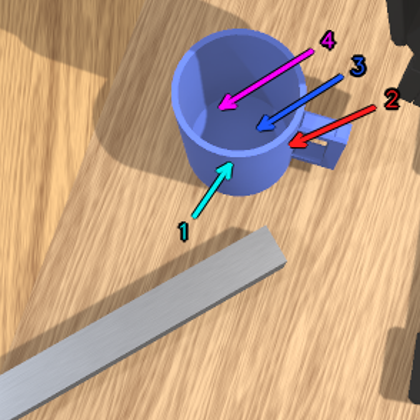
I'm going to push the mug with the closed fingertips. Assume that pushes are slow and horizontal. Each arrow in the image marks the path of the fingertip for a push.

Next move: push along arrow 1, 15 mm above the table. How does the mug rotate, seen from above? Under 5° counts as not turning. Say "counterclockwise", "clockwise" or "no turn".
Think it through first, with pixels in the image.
The push goes from (194, 216) to (229, 164).
In the image, it goes mostly up.
The center of mass is at (249, 127). Projected to the push's height, it's at (248, 138).
The push's line passes through the center of mass.
Pushing up, through the center of mass, slides it with almost no turn.
Answer: no turn
